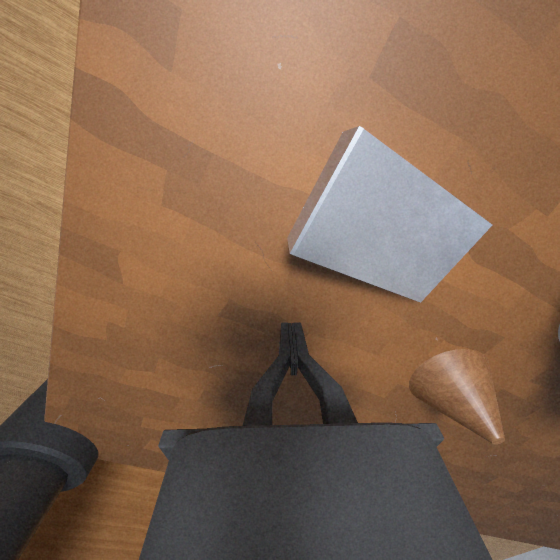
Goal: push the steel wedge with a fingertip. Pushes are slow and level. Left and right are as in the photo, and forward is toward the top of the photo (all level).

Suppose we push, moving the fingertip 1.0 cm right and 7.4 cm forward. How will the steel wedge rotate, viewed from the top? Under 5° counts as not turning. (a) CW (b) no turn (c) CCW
a
